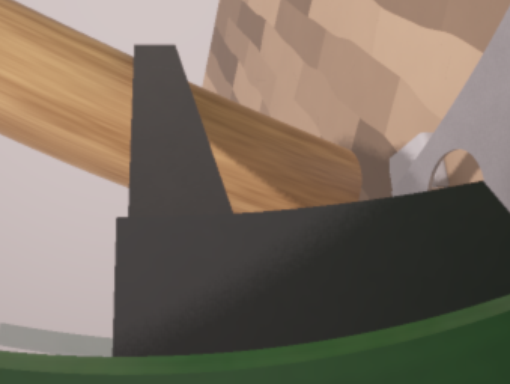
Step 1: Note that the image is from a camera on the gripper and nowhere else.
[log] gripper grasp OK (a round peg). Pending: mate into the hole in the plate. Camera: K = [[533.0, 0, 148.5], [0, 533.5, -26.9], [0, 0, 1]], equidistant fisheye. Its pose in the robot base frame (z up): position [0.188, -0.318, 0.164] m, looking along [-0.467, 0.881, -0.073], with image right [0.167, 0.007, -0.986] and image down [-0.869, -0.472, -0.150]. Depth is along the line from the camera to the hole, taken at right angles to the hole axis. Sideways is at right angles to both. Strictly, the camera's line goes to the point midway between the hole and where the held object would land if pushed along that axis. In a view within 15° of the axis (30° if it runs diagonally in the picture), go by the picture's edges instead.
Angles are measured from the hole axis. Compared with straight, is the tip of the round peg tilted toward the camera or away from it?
The tip is tilted 11° away from the camera.
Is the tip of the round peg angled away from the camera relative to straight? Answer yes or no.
yes
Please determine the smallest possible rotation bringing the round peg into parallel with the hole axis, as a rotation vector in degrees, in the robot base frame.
[4, -18, 0]
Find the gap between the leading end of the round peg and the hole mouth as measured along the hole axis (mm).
48.2 mm
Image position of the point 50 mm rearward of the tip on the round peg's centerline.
(173, 140)
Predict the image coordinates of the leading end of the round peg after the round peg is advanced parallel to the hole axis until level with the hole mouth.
(454, 195)
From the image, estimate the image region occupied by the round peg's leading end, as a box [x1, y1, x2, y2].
[292, 147, 361, 247]
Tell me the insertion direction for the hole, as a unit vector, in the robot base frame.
[0.00, 0.00, -1.00]
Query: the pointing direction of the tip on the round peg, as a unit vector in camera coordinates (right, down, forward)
[0.89, 0.44, 0.15]
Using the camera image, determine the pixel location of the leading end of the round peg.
(324, 197)
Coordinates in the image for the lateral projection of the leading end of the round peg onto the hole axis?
(324, 197)
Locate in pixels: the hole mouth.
(453, 195)
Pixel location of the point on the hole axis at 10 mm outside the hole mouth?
(430, 196)
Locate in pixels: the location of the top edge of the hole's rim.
(454, 149)
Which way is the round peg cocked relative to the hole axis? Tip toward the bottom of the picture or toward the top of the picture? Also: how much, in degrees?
down, 14°
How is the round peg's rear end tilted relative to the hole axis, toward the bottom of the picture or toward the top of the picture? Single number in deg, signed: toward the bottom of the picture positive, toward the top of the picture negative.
-14
